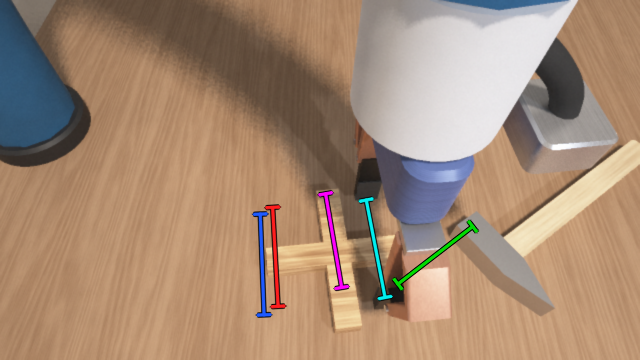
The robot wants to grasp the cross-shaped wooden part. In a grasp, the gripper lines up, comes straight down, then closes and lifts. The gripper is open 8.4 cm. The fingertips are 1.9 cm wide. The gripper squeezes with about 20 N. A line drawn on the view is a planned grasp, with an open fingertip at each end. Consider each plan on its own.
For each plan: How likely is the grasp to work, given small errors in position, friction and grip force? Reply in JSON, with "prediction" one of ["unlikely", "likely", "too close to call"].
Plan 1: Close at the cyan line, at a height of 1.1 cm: {"prediction": "likely"}
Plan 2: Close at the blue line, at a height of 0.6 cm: {"prediction": "likely"}
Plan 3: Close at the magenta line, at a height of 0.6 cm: {"prediction": "unlikely"}
